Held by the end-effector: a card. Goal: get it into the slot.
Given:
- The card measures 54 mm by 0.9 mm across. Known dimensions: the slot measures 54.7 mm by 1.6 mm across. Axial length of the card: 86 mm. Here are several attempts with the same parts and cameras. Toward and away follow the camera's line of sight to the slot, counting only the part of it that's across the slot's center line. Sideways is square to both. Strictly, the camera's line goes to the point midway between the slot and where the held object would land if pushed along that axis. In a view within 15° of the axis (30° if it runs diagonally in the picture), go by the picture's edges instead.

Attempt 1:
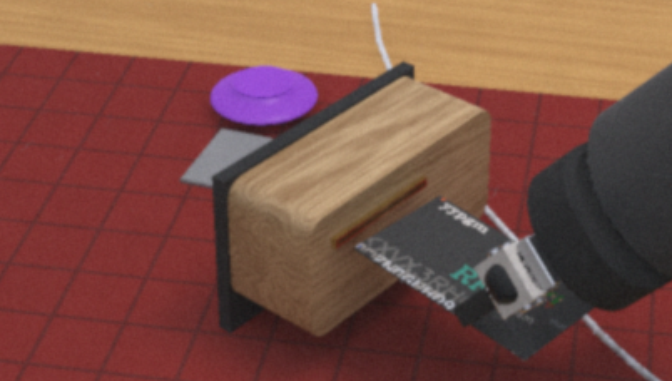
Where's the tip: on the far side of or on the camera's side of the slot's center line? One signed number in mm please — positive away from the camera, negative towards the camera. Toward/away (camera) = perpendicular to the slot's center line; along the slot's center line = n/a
5
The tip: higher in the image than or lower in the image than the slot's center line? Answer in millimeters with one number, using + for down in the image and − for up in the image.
1
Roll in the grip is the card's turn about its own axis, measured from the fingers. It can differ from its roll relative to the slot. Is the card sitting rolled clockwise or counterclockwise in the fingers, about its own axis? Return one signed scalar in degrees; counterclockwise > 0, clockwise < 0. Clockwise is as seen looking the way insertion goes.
10
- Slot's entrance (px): (382, 212)
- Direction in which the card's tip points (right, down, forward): [-0.76, -0.40, 0.51]

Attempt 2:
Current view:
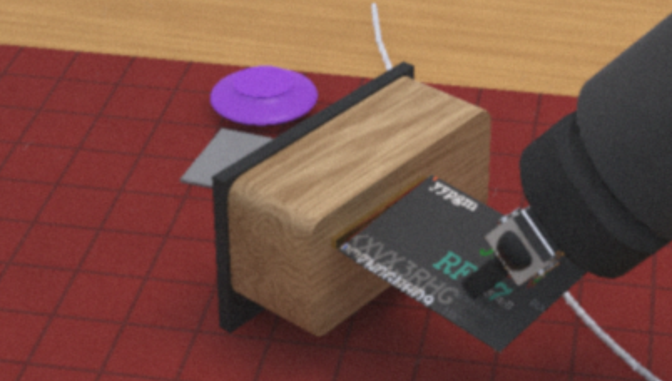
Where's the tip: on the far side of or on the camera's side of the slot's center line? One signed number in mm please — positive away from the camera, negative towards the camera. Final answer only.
-2
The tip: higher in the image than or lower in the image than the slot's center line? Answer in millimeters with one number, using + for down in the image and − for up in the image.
-1
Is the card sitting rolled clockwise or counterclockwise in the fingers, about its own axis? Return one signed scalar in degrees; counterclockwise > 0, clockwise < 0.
25
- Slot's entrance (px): (382, 212)
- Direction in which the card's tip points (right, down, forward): [-0.71, -0.34, 0.62]

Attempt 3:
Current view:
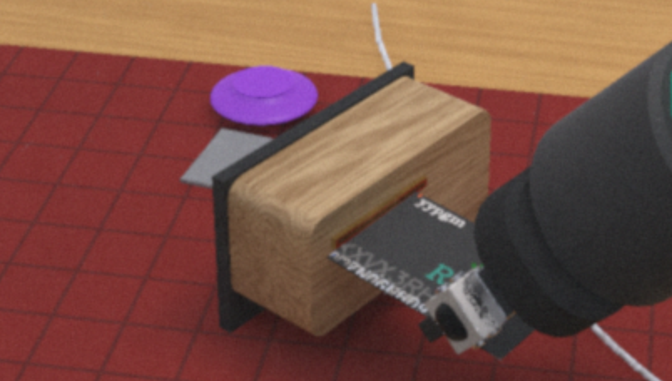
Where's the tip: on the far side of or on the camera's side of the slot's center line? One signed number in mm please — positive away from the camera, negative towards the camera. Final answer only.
-7
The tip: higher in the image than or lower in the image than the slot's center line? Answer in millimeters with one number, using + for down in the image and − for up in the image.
6
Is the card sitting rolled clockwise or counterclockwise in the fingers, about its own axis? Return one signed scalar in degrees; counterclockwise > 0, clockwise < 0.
3
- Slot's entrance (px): (382, 212)
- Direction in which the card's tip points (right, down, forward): [-0.76, -0.35, 0.54]
